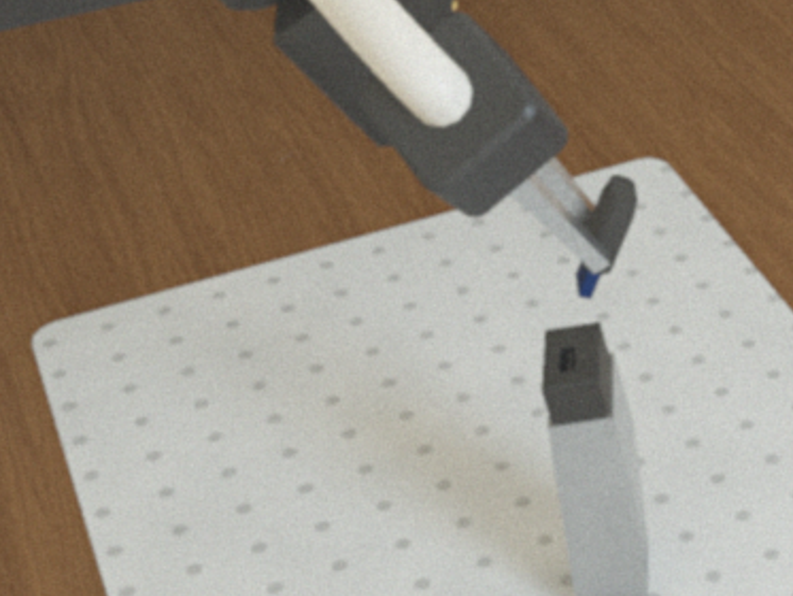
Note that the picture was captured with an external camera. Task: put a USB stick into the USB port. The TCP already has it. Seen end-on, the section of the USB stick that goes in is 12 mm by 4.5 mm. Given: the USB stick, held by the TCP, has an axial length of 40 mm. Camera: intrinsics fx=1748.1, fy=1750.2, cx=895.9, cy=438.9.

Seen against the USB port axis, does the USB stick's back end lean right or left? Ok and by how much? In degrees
Right, 31°
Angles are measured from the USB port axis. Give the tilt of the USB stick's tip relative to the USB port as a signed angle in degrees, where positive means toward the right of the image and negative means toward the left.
-31°
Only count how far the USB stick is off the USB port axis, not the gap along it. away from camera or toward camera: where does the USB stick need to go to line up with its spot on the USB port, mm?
away from camera, 4 mm
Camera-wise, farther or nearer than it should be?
Nearer
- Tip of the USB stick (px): [582, 287]
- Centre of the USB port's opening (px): [567, 359]
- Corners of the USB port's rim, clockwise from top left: [559, 348], [575, 346], [574, 370], [558, 372]
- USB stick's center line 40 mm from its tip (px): [624, 188]
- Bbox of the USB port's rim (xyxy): [558, 346, 575, 372]
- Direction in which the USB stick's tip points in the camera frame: [-0.42, 0.71, 0.57]
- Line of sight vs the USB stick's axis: 55°
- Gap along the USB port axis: 29 mm
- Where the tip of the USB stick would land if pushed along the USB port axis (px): [603, 357]
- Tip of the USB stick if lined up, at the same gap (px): [545, 289]
